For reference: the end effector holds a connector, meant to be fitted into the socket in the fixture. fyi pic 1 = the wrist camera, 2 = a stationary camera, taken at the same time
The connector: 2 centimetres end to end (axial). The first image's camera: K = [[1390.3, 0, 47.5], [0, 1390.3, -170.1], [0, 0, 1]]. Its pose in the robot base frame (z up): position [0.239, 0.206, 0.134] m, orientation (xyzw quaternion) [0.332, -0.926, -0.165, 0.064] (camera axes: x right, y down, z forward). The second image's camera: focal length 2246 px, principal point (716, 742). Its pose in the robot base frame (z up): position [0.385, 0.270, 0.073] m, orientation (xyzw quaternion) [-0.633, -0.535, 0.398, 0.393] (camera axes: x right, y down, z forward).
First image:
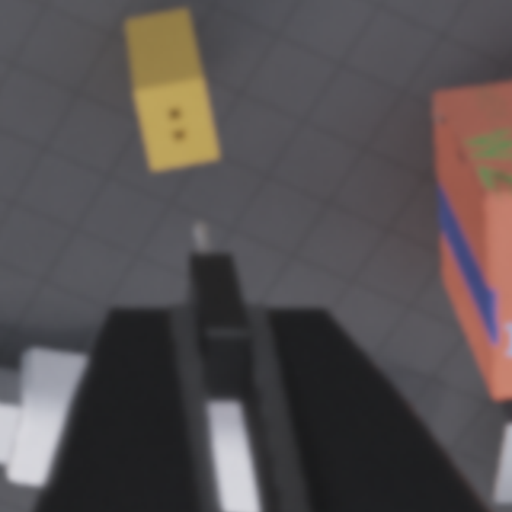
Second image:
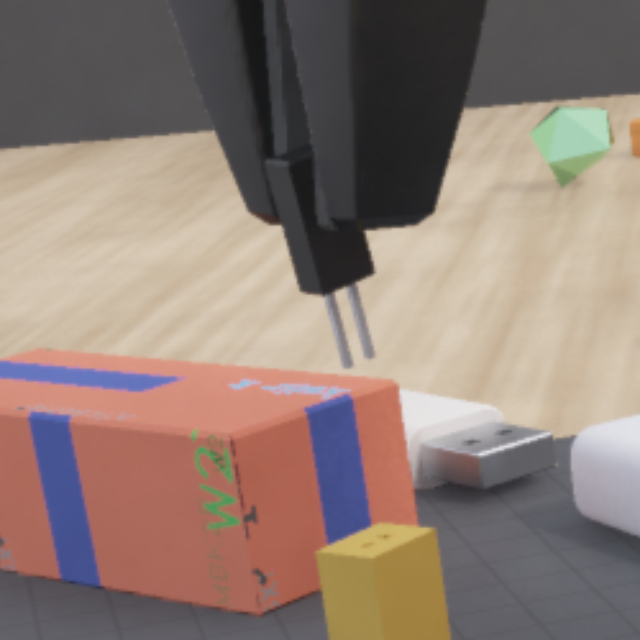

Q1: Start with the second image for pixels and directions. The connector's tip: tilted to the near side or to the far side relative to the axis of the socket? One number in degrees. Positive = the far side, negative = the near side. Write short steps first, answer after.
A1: If it were straight, the connector would be seen about 79° from end-on
It's seen about 73° from end-on
Its back end leans 79 - 73 = 6° to the near side, so its tip points to the far side
Answer: +6
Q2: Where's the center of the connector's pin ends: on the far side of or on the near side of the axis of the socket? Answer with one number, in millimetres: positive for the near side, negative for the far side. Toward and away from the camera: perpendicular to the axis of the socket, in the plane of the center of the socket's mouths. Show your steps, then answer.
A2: The second image: tip at (359, 362), socket at (376, 539)
The first image: tip at (200, 240), socket at (177, 125)
Let g be the gap along the axis, d the offset away from the second image's camera, and s the offset to the right in the second image
s ≈ 0.8 mm
In the second image it looks 16.2 mm out along the axis: 0.96 g + 0.27 d = 16.2
In the first image it looks 0.2 mm across the axis (right is positive): 0.69 d - 0.72 s = 0.2
Solving: g = 16.6 mm, d = 1.1 mm
Answer: -1.1
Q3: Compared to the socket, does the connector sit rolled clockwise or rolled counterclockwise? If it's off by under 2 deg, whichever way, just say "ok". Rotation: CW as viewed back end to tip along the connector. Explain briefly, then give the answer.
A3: Across its tip, its midline runs from (345, 369) to (373, 356)
Matched to the socket, that would run from (348, 369) to (370, 355)
So it's rolled about 14° clockwise
Answer: Clockwise
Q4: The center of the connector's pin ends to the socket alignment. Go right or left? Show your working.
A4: Tip at (359, 362), socket at (376, 539)
Gap along the axis ≈ 16.5 mm
Pushed straight in, it lands at (384, 535)
Its miss has a component of 8.9 px right
Scale that way ≈ 10.73 px/mm
Offset = 8.9 / 10.73 = 0.8 mm
Answer: Left
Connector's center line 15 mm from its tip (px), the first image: (219, 334)
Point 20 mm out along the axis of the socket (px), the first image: (199, 252)
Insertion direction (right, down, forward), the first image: [-0.01, -0.35, 0.94]
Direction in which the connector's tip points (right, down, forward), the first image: [0.01, -0.20, 0.98]
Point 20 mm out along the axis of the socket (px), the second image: (345, 328)
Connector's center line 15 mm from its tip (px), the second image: (316, 202)
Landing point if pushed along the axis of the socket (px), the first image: (181, 137)
